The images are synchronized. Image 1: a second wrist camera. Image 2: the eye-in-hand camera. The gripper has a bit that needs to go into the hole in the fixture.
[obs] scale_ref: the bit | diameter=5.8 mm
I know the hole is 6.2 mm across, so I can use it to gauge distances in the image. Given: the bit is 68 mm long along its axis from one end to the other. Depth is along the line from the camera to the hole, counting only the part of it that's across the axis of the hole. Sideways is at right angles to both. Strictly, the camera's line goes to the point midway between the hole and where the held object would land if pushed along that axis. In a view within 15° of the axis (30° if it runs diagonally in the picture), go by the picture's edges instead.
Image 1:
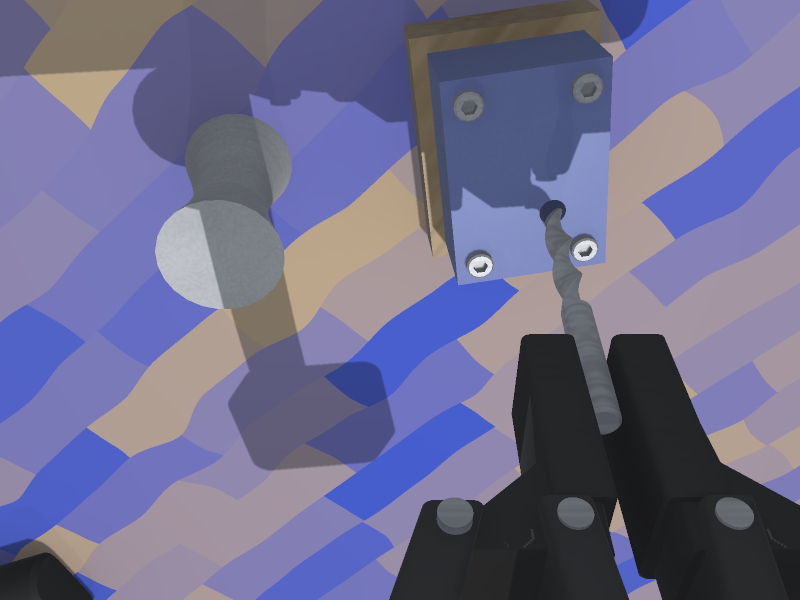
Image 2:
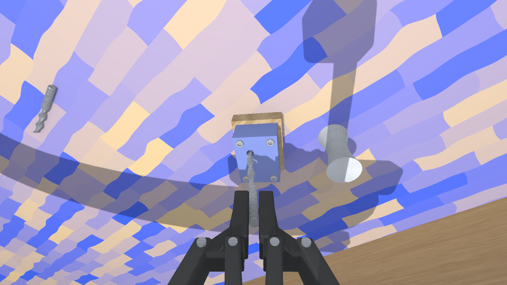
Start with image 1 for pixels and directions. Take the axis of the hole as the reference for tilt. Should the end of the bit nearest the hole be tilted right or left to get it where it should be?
left
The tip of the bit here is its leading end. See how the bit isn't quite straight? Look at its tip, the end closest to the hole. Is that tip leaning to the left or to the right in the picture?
Right
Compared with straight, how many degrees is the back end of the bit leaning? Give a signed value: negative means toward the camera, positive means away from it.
-4.7°
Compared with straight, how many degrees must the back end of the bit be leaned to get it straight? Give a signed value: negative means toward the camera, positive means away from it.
+4.7°
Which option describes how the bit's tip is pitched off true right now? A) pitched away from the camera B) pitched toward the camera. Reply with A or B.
A
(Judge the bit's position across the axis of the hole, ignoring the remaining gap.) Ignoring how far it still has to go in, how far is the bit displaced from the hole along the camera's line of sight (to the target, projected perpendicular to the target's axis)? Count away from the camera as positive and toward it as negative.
+0.6 mm
